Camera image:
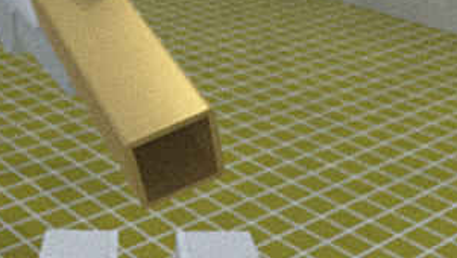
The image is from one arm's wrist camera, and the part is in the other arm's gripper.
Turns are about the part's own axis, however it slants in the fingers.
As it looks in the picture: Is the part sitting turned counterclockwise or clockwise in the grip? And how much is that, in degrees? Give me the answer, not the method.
Counterclockwise, 21 deg
